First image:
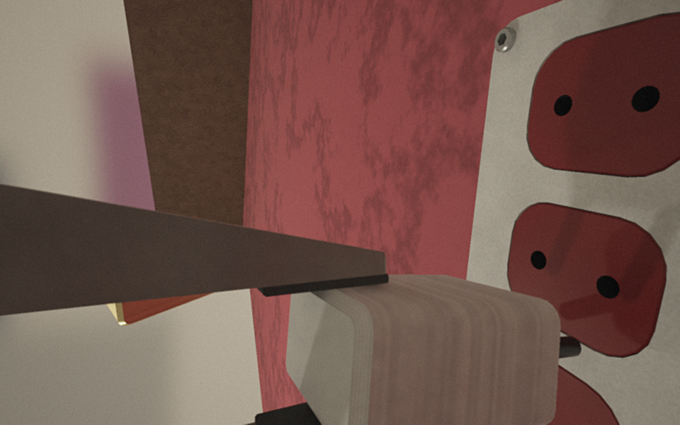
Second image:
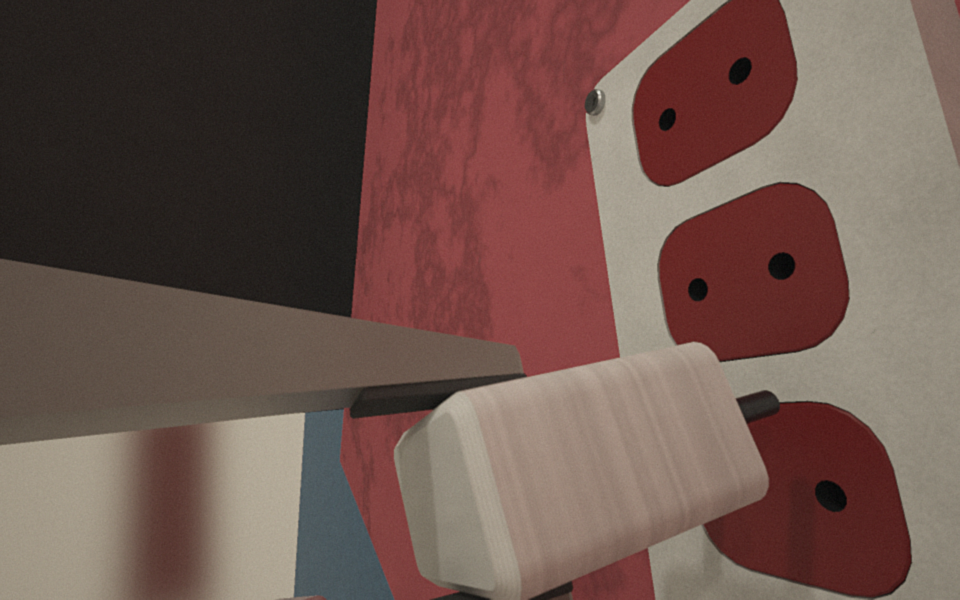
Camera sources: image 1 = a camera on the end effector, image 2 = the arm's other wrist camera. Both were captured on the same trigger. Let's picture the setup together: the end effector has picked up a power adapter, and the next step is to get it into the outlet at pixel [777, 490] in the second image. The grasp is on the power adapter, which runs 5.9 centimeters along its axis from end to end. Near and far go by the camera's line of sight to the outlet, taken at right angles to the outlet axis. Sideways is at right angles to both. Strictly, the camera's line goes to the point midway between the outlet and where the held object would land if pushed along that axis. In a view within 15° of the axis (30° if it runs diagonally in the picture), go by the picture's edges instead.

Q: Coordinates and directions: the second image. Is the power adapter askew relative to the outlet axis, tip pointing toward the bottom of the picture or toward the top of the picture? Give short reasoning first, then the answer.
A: Tip at [727, 413]
50 mm back along its center line: [488, 487]
If it were straight, that would be at [492, 447]
The difference has a component of 36.5 px toward the bottom of the picture
At about 7.36 px/mm, that's 36.5 / 7.36 = 5.0 mm
Its rear end leans asin(5.0 / 50) = 6° that way, so its tip points toward the top of the picture
So: Up

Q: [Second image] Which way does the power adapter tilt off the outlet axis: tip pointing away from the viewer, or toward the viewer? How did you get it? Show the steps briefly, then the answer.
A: If it were straight, the power adapter would be seen about 38° from end-on
It's seen about 42° from end-on
Its rear end leans 42 - 38 = 4° away from the viewer, so its tip points toward the viewer
So: Toward

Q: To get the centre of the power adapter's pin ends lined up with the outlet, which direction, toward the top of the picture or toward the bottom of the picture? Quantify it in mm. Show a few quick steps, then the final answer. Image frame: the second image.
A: Tip at [727, 413], outlet at [777, 490]
Gap along the axis ≈ 9.0 mm
Pushed straight in, it lands at [758, 409]
Its miss has a component of 84.2 px toward the top of the picture
Scale that way ≈ 5.71 px/mm
Offset = 84.2 / 5.71 = 14.7 mm
So: Down, 14.7 mm

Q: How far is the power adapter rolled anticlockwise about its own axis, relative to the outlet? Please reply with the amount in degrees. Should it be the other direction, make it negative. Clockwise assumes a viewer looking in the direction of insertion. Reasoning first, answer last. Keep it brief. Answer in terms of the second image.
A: Across its tip, its midline runs from [722, 402] to [731, 424]
Matched to the outlet, that would run from [724, 402] to [730, 425]
So it's rolled about 11° anticlockwise
So: 11
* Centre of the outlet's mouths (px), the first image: [569, 272]
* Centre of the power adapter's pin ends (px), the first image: [535, 332]
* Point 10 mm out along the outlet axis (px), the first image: [538, 275]
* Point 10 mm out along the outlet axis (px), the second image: [743, 499]
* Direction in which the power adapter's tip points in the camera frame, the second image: [0.89, -0.12, 0.43]
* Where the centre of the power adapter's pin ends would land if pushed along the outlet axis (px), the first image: [562, 328]

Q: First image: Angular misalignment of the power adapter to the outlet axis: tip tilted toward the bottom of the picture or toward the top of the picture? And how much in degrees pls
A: Down, 4°

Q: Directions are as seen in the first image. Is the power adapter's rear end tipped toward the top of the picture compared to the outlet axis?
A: Yes
